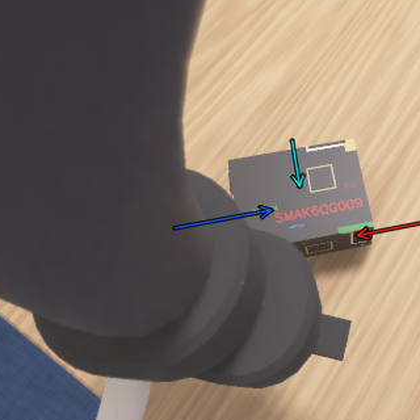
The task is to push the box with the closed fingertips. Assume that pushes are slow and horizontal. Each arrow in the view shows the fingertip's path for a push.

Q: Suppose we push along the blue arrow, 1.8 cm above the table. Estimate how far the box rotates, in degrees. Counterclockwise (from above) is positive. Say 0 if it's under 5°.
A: 0
